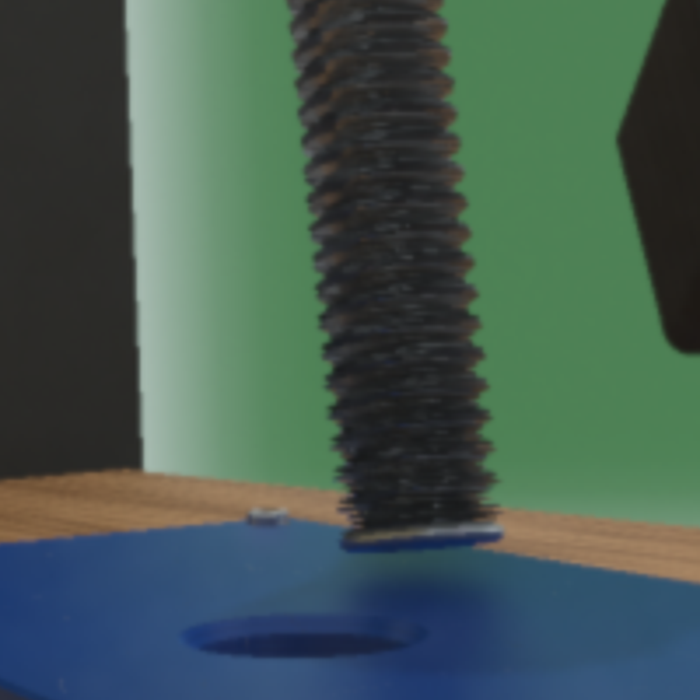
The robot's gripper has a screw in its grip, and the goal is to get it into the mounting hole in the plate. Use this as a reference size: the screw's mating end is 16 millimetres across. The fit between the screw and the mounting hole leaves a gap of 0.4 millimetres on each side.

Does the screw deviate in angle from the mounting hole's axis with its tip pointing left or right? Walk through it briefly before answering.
Tip at (422, 546)
50 mm back along its center line: (369, 41)
If it were straight, that would be at (401, 15)
The difference has a component of 30.4 px left
At about 10.47 px/mm, that's 30.4 / 10.47 = 2.9 mm
Its top leans asin(2.9 / 50) = 3° that way, so its tip points right
Answer: Right
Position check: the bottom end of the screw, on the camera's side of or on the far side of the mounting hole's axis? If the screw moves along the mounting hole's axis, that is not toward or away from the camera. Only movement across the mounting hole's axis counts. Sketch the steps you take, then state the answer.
Tip at (422, 546), mounting hole at (302, 634)
Gap along the axis ≈ 2.5 mm
Pushed straight in, it lands at (423, 573)
Its miss has a component of 59.3 px away from the camera
Scale that way ≈ 1.86 px/mm
Offset = 59.3 / 1.86 = 31.9 mm
Answer: Far side
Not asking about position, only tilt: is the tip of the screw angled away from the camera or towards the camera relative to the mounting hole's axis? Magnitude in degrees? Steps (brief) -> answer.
If it were straight, the screw would be seen about 83° from end-on
It's seen about 93° from end-on
Its top leans 93 - 83 = 10° away from the camera, so its tip points towards the camera
Answer: Towards, 10°
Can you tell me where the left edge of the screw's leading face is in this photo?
(345, 551)
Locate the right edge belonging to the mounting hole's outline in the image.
(411, 633)
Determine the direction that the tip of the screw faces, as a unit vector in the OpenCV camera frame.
[0.07, 0.98, -0.21]
